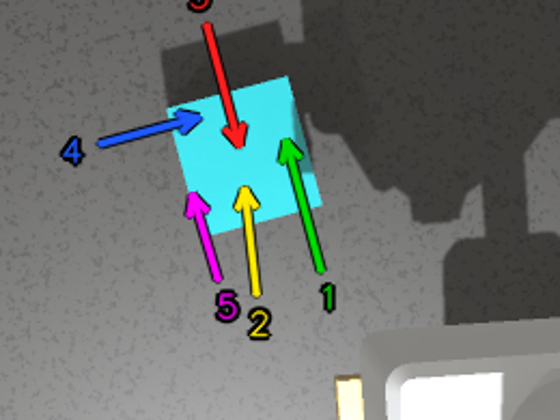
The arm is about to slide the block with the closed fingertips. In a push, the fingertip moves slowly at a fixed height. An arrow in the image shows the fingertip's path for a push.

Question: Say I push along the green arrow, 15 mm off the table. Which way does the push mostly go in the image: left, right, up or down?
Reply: up

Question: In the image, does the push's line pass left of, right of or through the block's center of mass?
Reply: Right of it

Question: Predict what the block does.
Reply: It slides, and turns counterclockwise by about 25° (seen from above).
